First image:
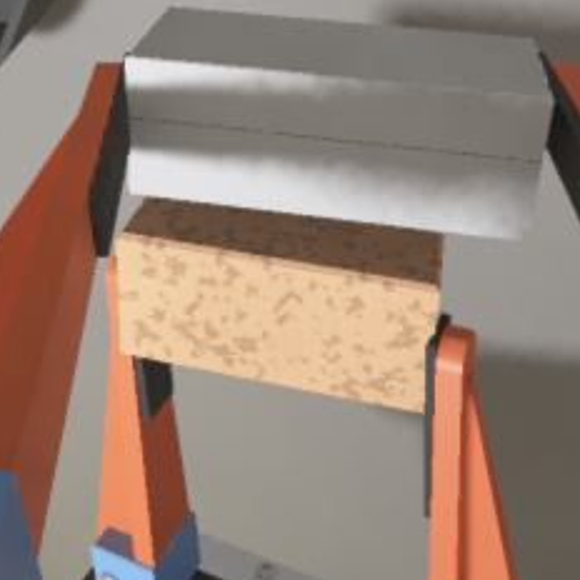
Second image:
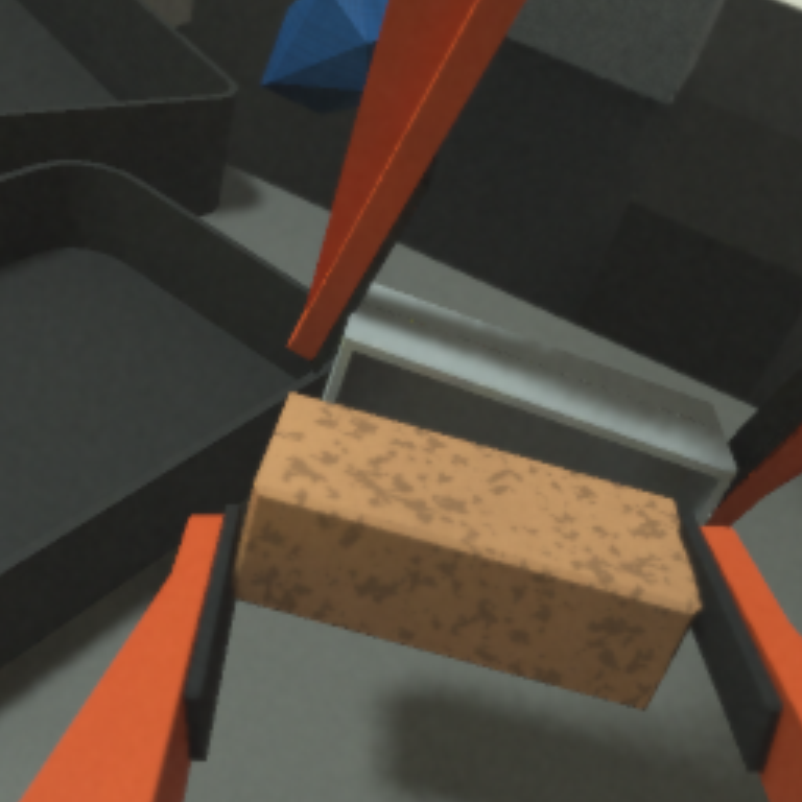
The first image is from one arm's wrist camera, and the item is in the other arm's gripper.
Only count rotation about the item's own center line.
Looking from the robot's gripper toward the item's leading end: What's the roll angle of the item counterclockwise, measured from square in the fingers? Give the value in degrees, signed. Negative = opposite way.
-13
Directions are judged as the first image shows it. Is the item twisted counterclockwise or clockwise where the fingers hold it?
Counterclockwise
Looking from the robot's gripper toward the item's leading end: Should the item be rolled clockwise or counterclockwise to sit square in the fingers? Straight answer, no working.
Counterclockwise
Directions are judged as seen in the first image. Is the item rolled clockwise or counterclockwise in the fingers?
Counterclockwise
